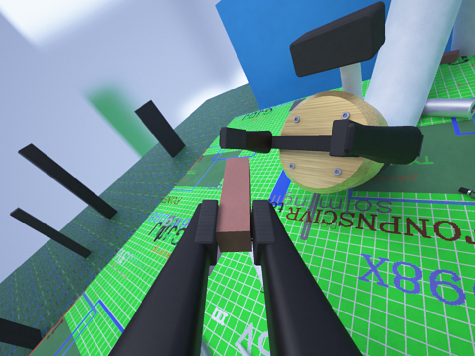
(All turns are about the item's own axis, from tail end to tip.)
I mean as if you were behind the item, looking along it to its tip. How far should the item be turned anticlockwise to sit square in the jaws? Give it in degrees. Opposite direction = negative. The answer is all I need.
-7
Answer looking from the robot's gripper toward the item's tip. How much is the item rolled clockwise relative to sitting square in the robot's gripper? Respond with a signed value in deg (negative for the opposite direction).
-7
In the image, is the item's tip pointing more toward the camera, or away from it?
Away
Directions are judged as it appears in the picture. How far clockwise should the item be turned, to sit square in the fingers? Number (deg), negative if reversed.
7
